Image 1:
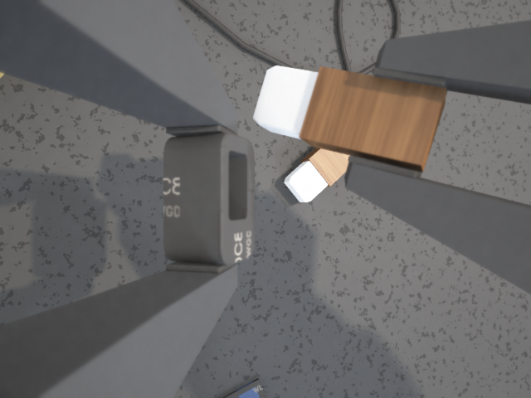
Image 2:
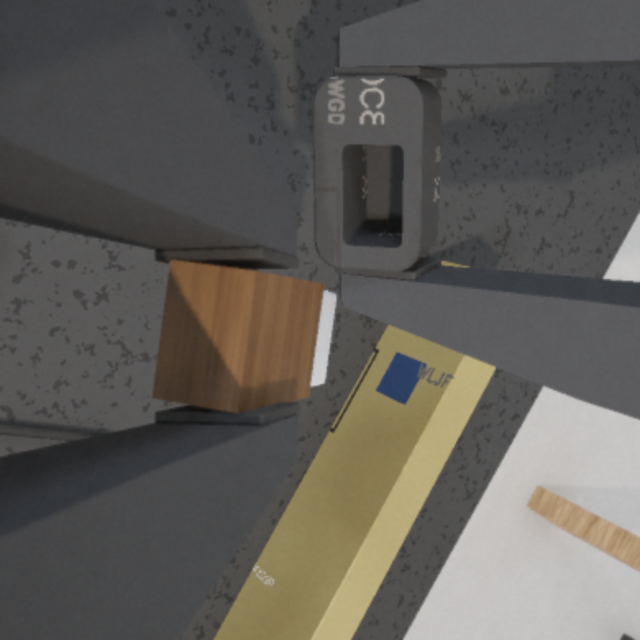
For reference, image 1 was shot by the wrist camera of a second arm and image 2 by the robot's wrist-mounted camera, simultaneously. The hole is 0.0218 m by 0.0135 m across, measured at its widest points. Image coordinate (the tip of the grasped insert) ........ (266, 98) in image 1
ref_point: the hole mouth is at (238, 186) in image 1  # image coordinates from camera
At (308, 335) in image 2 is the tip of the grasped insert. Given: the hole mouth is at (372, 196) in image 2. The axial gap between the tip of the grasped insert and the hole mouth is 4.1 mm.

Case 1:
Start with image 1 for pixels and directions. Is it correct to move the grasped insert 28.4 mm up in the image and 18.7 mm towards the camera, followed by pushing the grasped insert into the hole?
Not yet. That move goes the wrong way. Tilt the grasped insert's rear end 16° up in the image and 6° away from the camera, pivoting on its tip. Turn it 4° counterclockwise, as seen from its rear end. Shift the grasped insert 28.4 mm down in the image and 18.7 mm towards the camera. Then guide it straight in.

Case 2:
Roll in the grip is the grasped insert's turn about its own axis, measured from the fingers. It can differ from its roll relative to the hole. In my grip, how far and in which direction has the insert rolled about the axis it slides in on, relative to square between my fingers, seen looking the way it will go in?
9° clockwise

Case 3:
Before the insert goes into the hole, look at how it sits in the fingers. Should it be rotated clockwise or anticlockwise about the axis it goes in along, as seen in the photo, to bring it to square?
It should be rotated anticlockwise.

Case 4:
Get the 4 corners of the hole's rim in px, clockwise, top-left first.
(228, 149), (247, 154), (247, 218), (228, 220)

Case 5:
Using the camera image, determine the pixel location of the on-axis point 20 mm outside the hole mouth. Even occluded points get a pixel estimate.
(297, 185)

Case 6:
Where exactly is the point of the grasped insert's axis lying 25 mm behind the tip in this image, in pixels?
(332, 112)

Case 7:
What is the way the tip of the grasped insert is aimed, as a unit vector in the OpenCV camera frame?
[-0.87, -0.29, 0.41]

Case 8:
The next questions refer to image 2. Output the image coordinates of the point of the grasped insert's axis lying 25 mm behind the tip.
(271, 335)

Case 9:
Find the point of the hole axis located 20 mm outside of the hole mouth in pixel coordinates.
(344, 208)

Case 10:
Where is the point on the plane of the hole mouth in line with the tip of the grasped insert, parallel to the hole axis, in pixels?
(314, 330)

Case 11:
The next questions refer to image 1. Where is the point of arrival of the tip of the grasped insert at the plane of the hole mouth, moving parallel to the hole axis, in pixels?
(255, 99)
